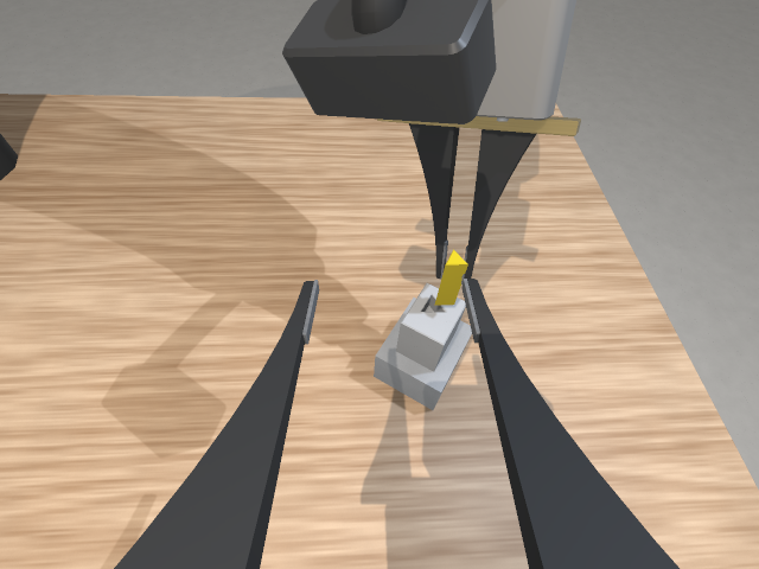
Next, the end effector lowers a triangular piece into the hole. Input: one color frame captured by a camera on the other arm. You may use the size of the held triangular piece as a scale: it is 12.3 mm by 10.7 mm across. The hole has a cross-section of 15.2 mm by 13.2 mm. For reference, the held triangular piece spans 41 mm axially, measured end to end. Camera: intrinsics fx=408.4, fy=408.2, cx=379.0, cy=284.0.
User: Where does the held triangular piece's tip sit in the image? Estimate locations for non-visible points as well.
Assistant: [443, 300]

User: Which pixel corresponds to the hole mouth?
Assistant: [432, 305]

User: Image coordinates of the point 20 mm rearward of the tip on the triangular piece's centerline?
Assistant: [449, 281]

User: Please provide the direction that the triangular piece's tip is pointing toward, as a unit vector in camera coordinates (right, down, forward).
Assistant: [-0.03, 0.58, 0.82]

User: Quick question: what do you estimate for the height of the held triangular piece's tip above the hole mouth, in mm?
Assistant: 7.1

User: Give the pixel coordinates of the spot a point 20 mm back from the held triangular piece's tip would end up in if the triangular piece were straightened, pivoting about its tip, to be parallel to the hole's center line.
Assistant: [449, 281]

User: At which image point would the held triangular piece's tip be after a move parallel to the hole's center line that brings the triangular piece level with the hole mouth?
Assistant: [441, 306]

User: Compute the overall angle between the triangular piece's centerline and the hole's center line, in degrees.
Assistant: 0
